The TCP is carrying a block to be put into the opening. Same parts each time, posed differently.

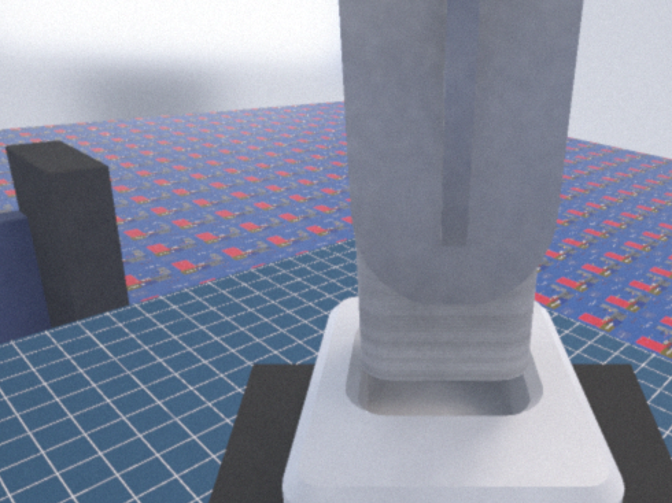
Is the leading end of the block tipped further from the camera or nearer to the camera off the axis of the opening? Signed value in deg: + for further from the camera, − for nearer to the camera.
0.0
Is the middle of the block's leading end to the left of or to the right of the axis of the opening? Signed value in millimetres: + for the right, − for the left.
0.0
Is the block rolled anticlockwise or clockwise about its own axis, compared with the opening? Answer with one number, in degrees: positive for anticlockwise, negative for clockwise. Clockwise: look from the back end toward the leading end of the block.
0.0
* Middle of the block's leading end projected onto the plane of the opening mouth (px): (441,358)
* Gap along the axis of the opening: 4.1 mm

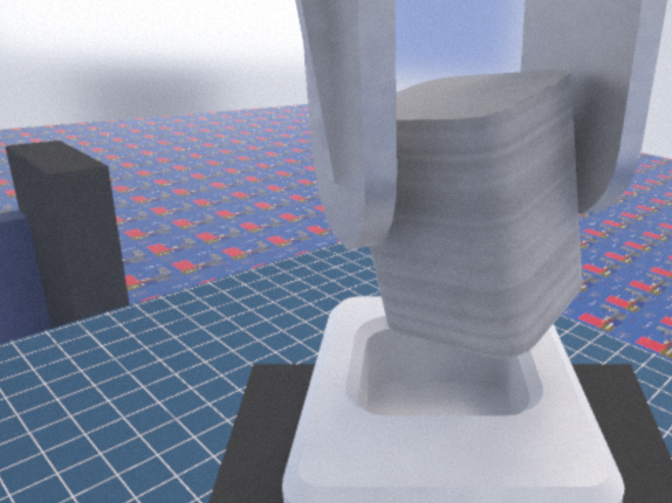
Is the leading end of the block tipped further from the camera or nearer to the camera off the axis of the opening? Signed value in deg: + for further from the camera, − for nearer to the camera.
3.6
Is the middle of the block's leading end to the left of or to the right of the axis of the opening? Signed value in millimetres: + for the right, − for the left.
6.3
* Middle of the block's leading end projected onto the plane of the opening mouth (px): (481,359)
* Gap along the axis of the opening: 10.2 mm

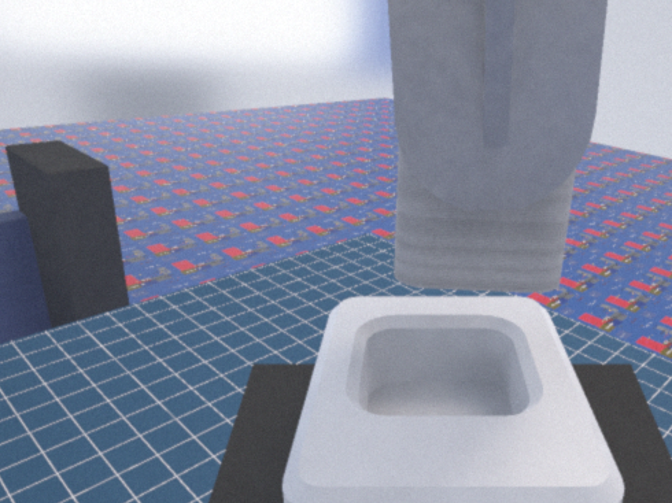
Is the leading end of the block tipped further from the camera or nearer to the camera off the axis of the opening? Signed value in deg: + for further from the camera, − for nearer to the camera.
-3.7
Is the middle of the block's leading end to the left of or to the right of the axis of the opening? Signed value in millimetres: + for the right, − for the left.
4.3
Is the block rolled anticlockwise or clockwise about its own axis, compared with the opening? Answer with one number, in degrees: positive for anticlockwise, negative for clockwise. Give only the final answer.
0.0
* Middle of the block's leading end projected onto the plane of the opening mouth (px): (468,339)
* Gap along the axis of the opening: 14.4 mm

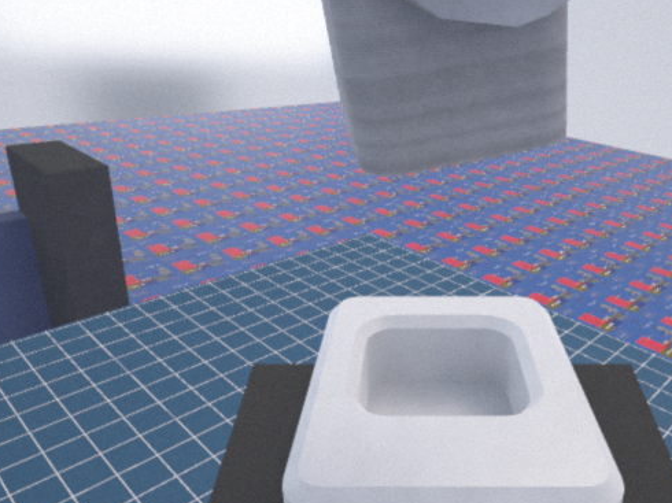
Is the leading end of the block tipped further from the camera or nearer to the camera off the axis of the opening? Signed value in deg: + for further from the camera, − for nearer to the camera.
7.8
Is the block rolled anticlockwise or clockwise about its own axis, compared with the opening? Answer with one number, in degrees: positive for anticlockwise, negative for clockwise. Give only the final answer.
11.2
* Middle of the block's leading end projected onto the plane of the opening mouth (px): (441,378)
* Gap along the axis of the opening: 37.2 mm

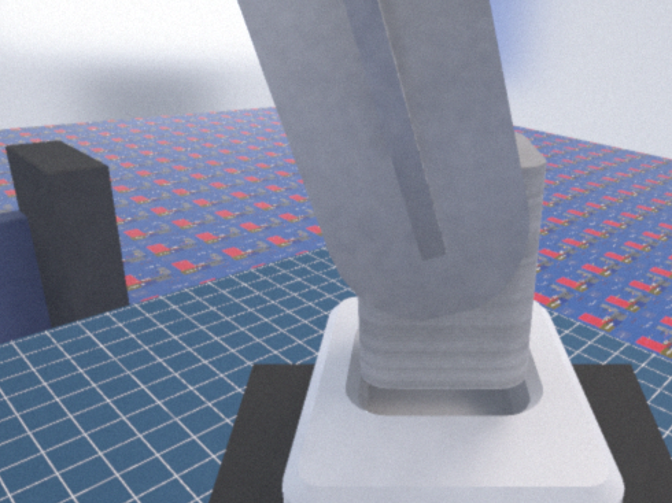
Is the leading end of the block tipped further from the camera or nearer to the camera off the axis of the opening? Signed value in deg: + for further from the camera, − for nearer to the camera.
0.0
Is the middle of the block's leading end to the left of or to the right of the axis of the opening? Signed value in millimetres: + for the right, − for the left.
-0.1
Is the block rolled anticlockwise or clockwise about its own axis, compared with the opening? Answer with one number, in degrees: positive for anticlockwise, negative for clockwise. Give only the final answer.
0.0
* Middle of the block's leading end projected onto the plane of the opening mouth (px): (441,358)
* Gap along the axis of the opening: 2.6 mm

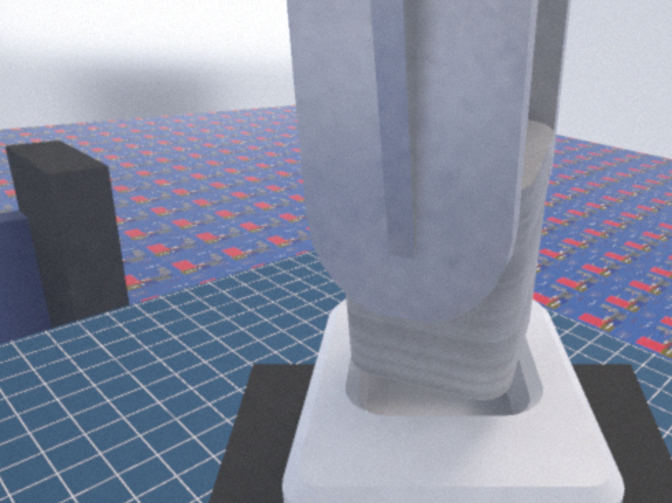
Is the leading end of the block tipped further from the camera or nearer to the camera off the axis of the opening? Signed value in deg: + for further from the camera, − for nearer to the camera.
9.6
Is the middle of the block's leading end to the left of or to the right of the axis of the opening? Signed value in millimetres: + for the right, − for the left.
0.3
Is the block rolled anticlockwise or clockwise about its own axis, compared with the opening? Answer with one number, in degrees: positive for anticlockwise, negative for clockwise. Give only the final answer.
-19.2
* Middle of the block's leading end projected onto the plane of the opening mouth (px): (443,358)
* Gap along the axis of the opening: 4.5 mm

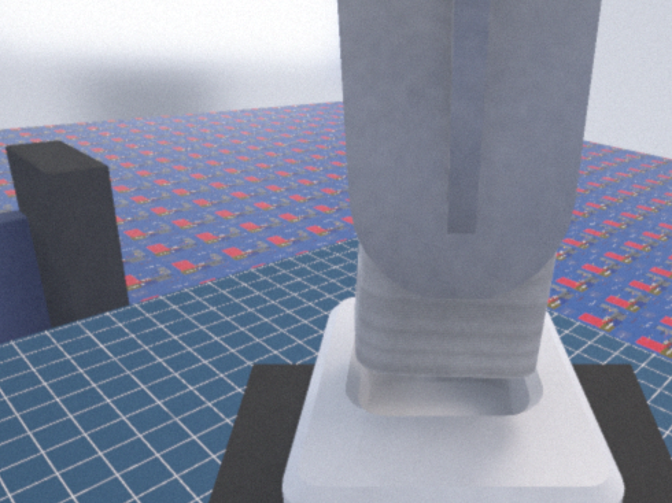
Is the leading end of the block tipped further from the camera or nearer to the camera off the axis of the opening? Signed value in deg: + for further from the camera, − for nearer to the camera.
-6.2
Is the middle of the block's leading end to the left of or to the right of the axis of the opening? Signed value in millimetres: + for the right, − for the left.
-0.6
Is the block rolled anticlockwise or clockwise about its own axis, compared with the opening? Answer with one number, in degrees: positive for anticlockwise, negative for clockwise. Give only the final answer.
6.1
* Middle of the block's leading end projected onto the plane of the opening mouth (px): (437,379)
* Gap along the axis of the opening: 7.6 mm
